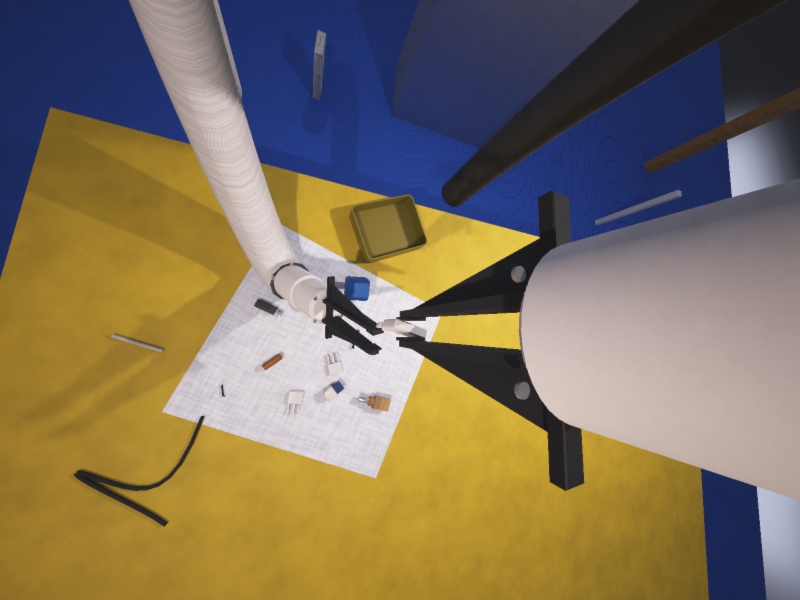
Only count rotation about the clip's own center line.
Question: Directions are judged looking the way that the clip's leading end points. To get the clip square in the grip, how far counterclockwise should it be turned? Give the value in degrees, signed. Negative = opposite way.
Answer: +16.6
